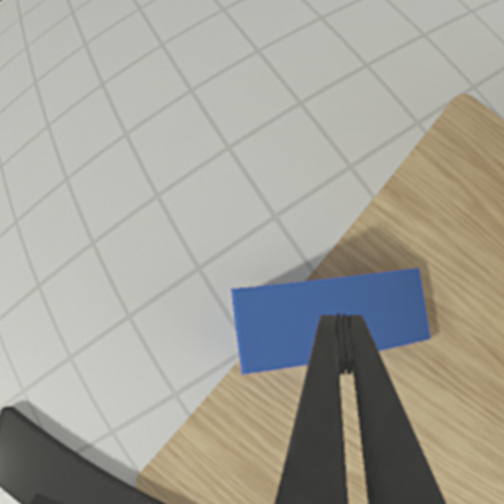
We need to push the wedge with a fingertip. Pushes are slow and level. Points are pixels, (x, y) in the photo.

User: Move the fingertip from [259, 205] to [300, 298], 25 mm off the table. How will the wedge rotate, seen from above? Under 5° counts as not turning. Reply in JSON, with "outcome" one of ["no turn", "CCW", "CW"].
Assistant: {"outcome": "no turn"}
